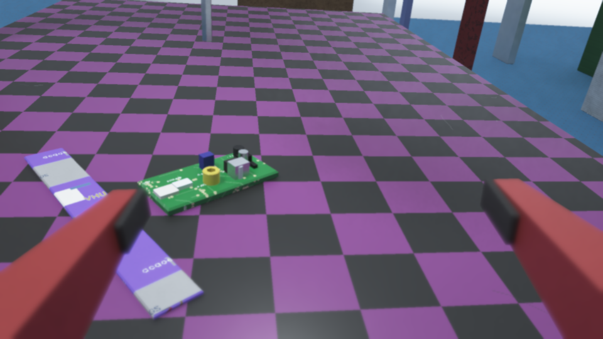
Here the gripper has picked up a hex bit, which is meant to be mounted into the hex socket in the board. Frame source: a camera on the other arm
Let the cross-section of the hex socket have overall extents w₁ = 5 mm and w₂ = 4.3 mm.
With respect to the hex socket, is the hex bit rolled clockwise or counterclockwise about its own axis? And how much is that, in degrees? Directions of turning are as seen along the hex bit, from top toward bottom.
Unclear from this view: probably between 23° clockwise and 20° counterclockwise. A closer look or another angle would help.
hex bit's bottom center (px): x=207, y=40
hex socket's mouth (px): x=211, y=170
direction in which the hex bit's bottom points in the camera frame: [-0.07, 0.88, 0.47]
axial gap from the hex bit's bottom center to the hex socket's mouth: 64.2 mm
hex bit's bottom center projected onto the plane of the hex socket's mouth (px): x=211, y=170
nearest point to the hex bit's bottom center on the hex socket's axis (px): x=207, y=40
